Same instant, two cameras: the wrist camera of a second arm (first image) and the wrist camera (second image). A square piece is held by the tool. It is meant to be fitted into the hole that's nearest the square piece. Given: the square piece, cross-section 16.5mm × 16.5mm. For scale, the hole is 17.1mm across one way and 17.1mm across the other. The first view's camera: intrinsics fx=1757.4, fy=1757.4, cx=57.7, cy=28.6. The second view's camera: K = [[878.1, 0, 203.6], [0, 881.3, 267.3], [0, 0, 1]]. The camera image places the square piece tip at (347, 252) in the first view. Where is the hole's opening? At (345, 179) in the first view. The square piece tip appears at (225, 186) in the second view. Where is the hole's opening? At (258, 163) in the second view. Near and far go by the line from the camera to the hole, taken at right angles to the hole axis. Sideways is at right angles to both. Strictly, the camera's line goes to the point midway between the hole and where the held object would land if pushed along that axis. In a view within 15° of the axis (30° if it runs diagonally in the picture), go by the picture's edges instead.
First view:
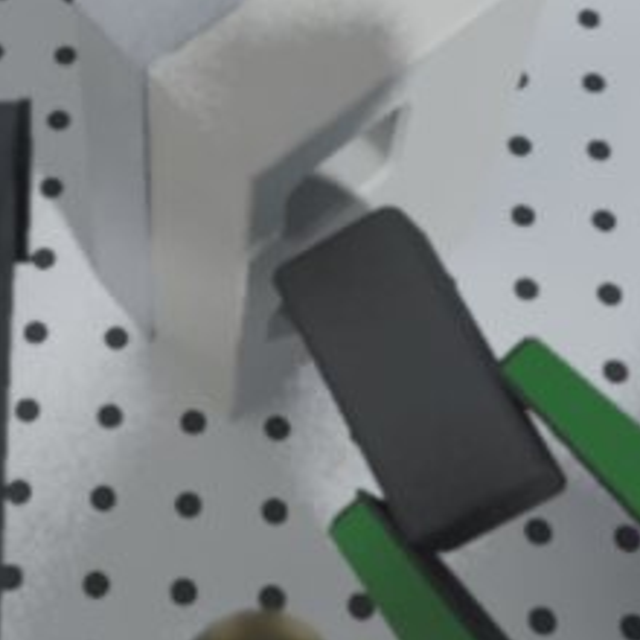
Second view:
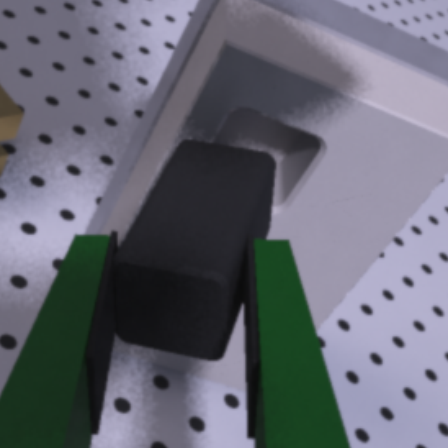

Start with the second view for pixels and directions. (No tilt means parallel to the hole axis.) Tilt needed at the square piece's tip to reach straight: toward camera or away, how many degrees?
Toward, 6°

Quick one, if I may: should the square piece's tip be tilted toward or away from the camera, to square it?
Toward

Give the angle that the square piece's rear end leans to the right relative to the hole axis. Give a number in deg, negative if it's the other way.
-14

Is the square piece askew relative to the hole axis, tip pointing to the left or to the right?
Right

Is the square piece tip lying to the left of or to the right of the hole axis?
Left

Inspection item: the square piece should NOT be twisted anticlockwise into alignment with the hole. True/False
True

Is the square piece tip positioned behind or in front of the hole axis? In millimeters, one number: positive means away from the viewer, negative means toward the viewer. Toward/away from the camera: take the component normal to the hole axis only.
-0.2

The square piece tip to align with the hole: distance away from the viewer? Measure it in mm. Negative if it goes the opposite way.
+0.2

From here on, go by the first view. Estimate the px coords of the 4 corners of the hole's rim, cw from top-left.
(293, 188), (408, 102), (392, 171), (285, 253)

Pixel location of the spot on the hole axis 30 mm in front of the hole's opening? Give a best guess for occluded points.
(533, 373)

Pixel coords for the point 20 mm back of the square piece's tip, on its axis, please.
(432, 407)

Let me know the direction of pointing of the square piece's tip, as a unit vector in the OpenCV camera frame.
[-0.38, -0.78, 0.50]

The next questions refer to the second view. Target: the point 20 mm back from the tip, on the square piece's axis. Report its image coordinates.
(193, 257)

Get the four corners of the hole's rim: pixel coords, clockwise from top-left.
(235, 107), (326, 144), (278, 213), (192, 181)

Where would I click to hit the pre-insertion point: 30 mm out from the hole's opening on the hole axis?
(262, 288)

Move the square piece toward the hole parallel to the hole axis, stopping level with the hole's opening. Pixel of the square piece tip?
(225, 162)

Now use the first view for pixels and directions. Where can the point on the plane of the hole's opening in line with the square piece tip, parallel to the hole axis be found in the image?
(310, 213)
